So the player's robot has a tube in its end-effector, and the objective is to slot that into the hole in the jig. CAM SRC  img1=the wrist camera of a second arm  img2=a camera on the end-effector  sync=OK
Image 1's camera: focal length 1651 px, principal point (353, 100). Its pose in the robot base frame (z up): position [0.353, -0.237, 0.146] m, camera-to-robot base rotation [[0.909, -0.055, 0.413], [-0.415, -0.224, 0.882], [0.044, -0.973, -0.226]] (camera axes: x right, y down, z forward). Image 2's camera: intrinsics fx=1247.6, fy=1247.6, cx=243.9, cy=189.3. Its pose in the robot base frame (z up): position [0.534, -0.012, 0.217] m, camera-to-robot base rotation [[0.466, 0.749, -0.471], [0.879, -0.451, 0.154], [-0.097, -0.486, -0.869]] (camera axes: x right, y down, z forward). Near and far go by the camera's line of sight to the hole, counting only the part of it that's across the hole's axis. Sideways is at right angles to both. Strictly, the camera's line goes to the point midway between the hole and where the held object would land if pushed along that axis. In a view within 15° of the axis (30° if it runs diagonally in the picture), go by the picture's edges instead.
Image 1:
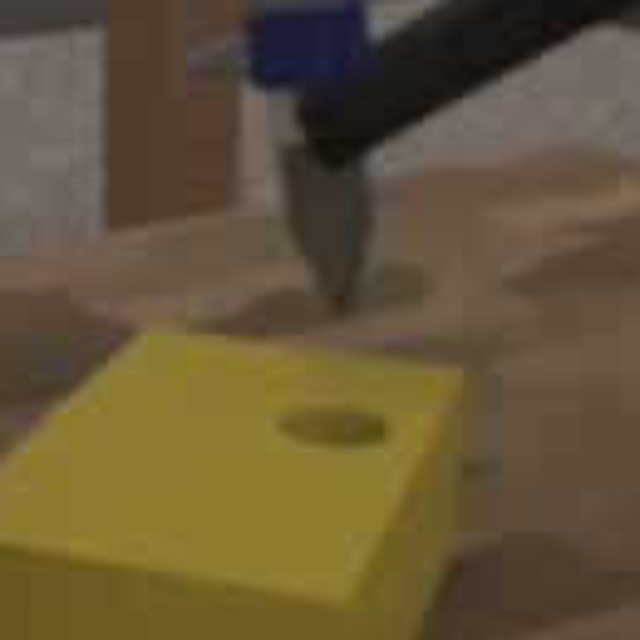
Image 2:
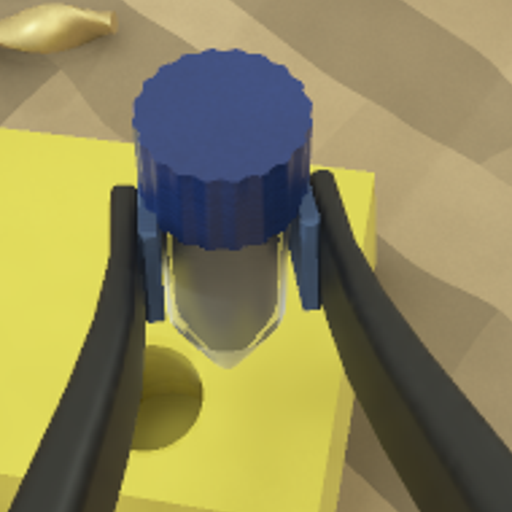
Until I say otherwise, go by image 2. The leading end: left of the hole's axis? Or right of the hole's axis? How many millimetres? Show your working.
Leading end at (227, 356), hole at (147, 394)
Gap along the axis ≈ 13.4 mm
Pushed straight in, it lands at (236, 388)
Its miss has a component of 85.9 px right
Scale that way ≈ 6.46 px/mm
Offset = 85.9 / 6.46 = 13.3 mm
=> Right, 13.3 mm
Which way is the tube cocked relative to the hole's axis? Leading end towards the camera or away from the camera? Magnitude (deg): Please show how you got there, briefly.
Leading end at (227, 356)
50 mm back along its center line: (222, 128)
If it were straight, that would be at (178, 190)
The difference has a component of 47.0 px away from the camera
At about 7.58 px/mm, that's 47.0 / 7.58 = 6.2 mm
Its rear end leans asin(6.2 / 50) = 7° that way, so its leading end points towards the camera
=> Towards, 7°
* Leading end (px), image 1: (343, 314)
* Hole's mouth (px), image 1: (336, 421)
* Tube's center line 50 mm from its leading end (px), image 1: (306, 21)
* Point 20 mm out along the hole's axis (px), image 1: (341, 306)
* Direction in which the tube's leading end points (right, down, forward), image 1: [0.12, 0.99, 0.12]
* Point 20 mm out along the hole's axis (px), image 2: (123, 346)
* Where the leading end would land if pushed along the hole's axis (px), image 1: (339, 387)
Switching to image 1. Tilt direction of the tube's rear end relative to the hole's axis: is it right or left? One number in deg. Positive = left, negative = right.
9
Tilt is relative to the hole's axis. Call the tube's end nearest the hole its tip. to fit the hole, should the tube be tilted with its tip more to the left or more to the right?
left
